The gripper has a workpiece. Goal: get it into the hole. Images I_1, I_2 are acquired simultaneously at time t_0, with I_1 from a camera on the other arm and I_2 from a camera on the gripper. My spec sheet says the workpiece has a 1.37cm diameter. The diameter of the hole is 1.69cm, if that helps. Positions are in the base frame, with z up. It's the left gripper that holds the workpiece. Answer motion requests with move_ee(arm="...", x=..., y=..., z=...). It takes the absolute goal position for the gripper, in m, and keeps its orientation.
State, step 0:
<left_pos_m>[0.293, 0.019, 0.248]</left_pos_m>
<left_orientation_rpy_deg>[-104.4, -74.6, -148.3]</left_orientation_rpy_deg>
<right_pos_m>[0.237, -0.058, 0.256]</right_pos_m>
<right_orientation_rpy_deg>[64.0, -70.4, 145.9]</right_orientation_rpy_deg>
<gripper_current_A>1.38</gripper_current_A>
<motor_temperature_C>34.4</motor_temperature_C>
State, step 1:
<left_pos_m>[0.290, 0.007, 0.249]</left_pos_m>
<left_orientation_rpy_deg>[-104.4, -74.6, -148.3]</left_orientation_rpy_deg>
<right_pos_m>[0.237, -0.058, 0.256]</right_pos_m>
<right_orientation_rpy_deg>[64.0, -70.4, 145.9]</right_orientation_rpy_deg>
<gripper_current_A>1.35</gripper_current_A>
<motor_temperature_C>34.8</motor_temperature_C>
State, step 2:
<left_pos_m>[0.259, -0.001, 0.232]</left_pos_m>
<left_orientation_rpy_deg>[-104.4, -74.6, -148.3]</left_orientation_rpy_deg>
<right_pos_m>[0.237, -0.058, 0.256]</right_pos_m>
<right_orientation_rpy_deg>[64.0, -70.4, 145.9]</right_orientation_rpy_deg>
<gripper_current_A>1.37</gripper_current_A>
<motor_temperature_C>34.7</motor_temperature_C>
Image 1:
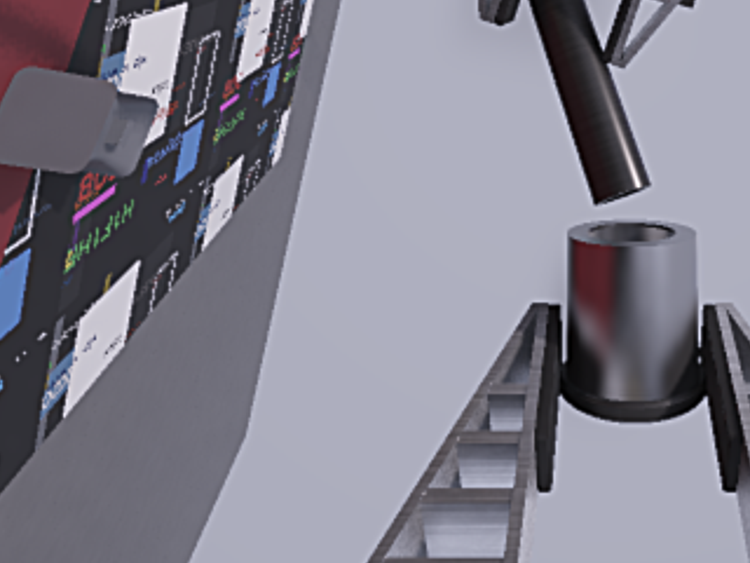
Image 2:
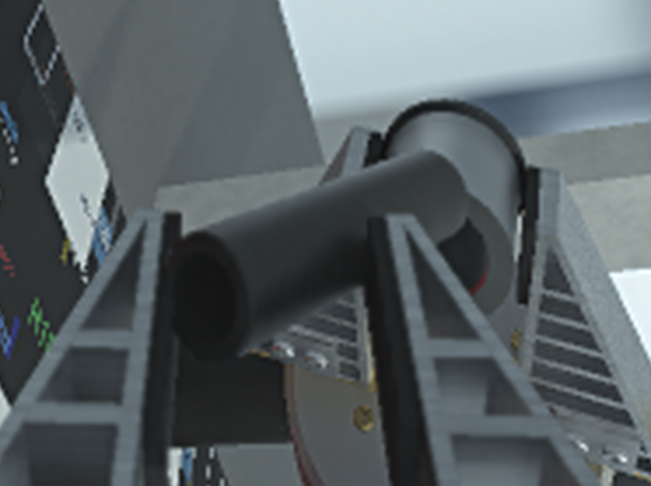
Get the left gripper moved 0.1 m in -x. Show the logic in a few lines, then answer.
Now at [0.259, -0.001, 0.232]
Move by [-0.100, 0.000, 0.000]
x: 0.259 - 0.100 = 0.159
y: -0.001 + 0.000 = -0.001
z: 0.232 + 0.000 = 0.232
=> move_ee(arm="left", x=0.159, y=-0.001, z=0.232)
